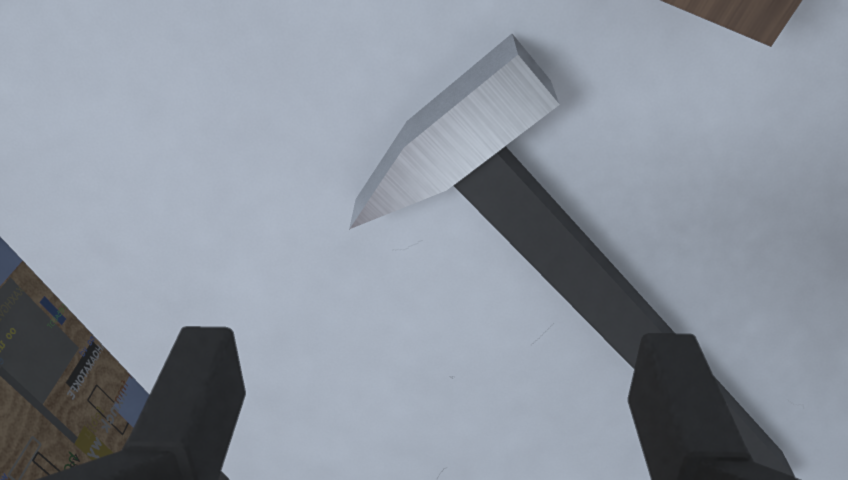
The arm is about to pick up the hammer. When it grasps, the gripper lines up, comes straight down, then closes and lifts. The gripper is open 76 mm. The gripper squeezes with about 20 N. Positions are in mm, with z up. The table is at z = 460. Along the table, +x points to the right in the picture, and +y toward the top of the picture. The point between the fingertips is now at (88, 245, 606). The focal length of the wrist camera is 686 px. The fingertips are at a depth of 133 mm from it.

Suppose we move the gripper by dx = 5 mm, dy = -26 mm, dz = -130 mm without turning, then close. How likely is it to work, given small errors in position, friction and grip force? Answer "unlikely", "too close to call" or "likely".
too close to call

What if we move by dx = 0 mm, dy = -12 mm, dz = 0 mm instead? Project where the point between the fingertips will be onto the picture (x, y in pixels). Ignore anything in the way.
(435, 407)

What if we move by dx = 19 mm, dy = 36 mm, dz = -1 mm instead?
(553, 202)

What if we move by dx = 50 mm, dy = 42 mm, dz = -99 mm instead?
(620, 5)

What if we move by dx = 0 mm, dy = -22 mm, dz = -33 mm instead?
(436, 336)

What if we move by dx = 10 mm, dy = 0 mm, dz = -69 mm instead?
(474, 190)

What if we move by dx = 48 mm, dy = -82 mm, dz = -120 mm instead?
(556, 305)

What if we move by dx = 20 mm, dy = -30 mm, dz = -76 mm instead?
(501, 262)
